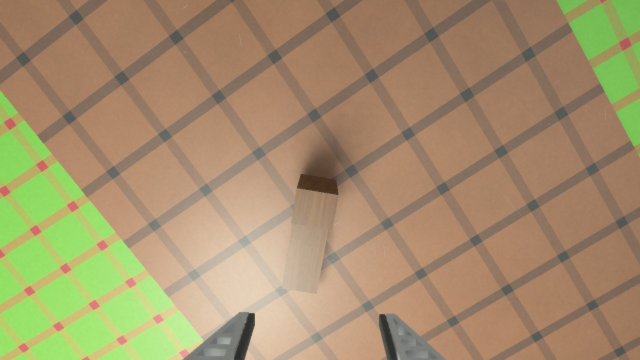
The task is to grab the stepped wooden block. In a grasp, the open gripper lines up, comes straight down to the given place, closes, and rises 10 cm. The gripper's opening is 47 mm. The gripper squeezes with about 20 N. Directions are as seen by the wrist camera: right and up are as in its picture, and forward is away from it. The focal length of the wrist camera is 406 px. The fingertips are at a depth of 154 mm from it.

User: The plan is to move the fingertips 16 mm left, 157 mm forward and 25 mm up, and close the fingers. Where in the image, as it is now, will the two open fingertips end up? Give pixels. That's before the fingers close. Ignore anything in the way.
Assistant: [267, 216] and [328, 216]

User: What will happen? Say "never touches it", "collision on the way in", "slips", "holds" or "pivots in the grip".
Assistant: collision on the way in

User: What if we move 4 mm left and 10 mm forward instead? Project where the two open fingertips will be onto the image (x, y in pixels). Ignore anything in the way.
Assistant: [250, 310] and [366, 311]

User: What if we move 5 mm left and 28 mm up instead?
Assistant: [241, 243] and [365, 244]

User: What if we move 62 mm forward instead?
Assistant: [273, 278] and [362, 279]

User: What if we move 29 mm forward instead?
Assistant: [265, 296] and [369, 297]

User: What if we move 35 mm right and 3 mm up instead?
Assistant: [346, 309] and [470, 310]

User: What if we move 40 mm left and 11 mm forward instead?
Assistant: [162, 308] and [277, 309]
